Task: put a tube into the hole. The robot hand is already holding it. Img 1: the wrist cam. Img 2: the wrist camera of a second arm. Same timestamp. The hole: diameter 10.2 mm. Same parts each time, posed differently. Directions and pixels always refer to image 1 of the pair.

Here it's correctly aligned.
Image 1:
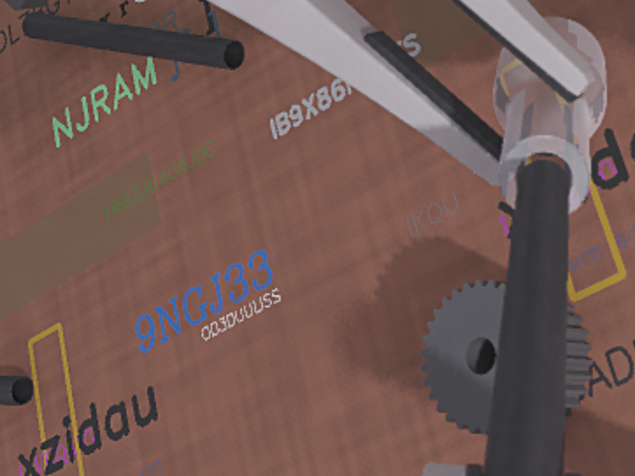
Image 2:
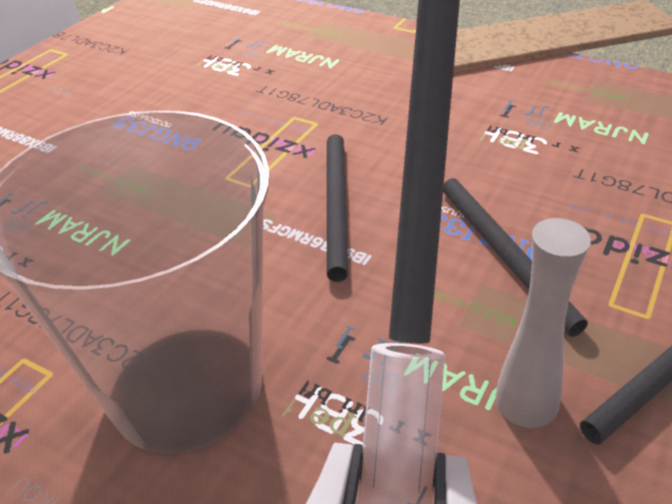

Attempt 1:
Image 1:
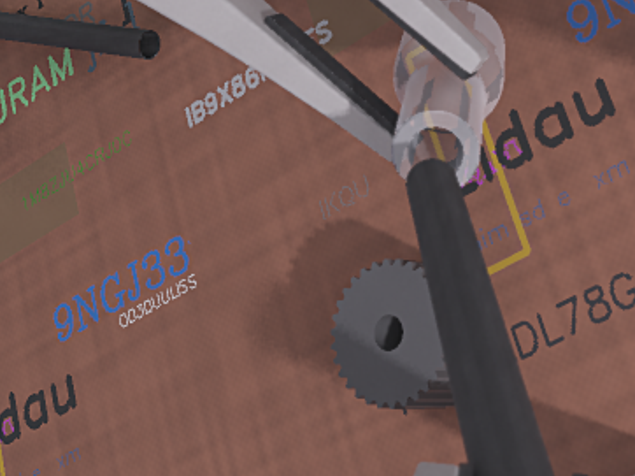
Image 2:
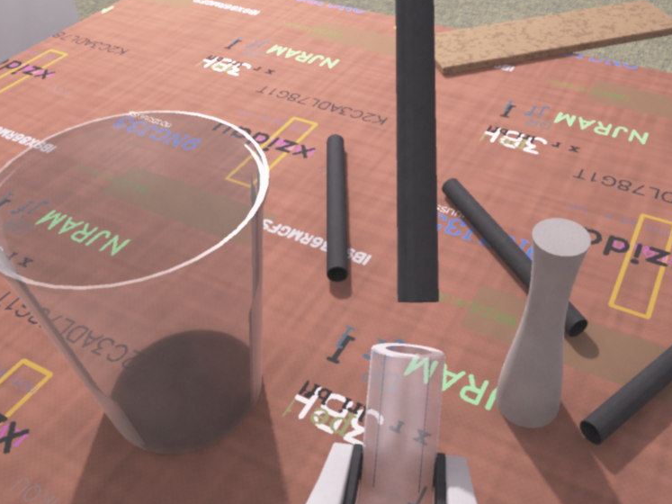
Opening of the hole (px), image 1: [435, 153]
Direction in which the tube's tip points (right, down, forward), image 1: [-0.12, -0.25, 0.96]
